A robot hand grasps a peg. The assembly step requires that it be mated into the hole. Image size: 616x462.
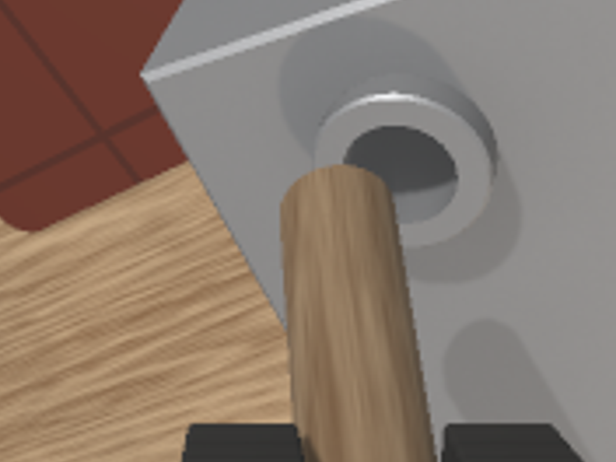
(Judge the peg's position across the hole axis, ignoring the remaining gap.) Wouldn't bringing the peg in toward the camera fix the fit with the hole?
No

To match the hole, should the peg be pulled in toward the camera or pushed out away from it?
Pushed out

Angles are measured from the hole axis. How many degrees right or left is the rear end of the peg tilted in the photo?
15° right.

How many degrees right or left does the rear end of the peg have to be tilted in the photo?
15° left.

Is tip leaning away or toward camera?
away

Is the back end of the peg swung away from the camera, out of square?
No
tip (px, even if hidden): (336, 208)
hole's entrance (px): (399, 175)
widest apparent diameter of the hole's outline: 117 px
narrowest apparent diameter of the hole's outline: 96 px
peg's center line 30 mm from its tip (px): (361, 423)
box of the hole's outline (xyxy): [342, 125, 457, 223]
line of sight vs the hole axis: 36 deg
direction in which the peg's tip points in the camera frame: [0.00, -0.67, 0.74]
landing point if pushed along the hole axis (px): (360, 142)
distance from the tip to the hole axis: 5 mm
